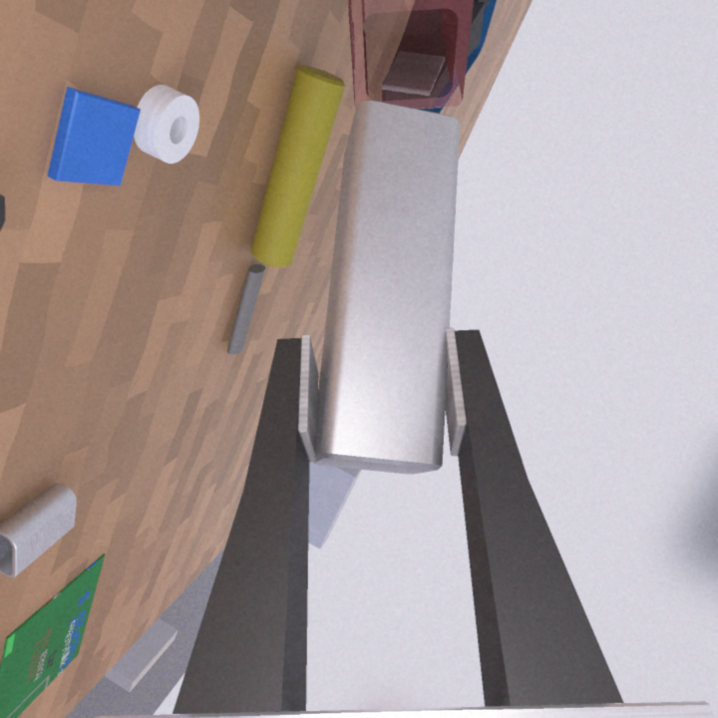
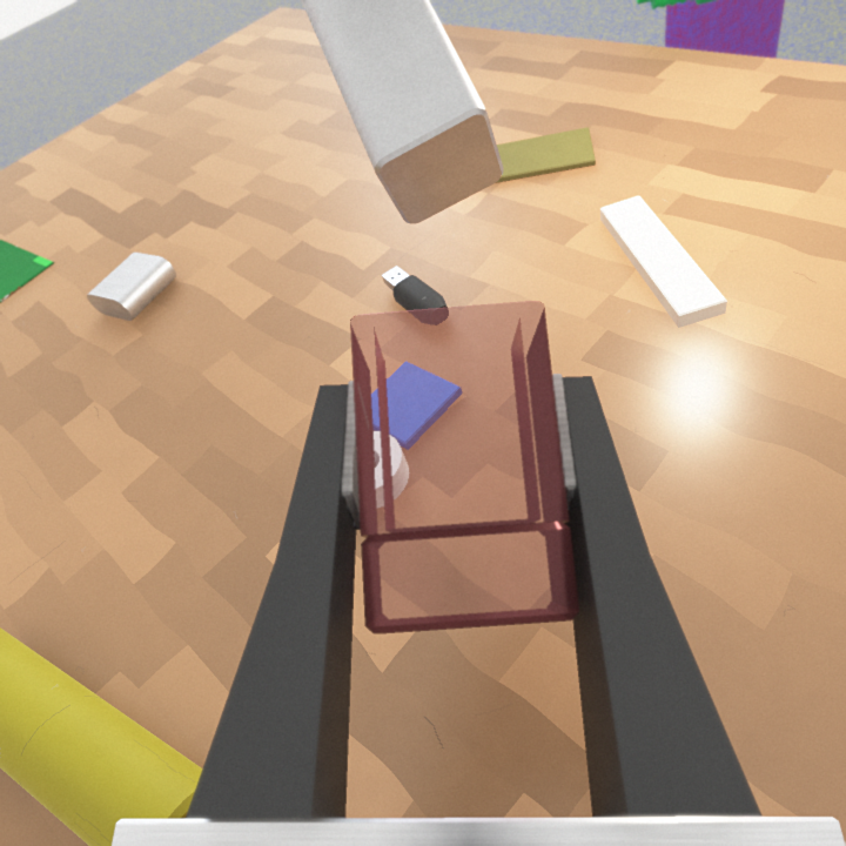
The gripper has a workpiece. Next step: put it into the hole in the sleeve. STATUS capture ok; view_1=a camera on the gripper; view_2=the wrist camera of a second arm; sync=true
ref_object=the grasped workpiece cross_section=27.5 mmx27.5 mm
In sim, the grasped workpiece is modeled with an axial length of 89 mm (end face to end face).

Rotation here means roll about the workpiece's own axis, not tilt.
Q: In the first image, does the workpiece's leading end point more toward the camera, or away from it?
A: away
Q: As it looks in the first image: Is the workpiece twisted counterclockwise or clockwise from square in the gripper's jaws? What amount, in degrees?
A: 13° clockwise
